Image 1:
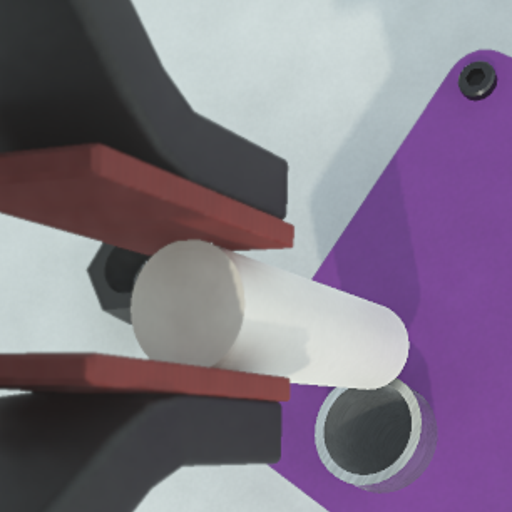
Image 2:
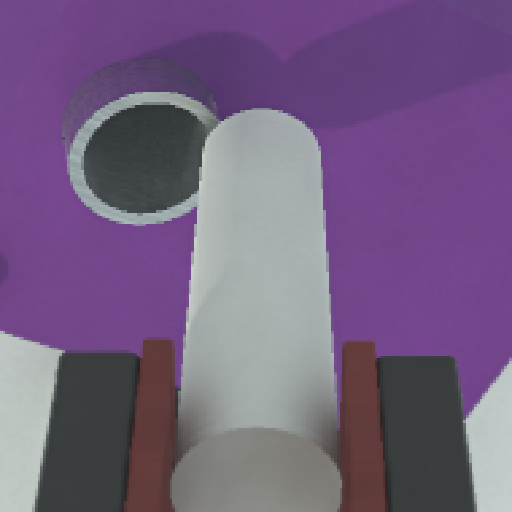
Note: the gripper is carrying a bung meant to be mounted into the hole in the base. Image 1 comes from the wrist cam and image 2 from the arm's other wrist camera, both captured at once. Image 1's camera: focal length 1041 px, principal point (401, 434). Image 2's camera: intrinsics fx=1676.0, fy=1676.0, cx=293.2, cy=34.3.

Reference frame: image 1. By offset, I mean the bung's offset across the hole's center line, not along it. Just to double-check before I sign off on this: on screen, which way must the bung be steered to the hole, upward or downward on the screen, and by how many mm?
Downward, 10.7 mm
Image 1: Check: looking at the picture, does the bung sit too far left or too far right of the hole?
Too far right
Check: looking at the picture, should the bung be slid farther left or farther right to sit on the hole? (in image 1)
Farther left
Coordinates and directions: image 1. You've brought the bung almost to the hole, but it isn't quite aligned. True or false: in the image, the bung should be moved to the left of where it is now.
True
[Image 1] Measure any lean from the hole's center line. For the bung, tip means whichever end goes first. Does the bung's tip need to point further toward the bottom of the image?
Yes
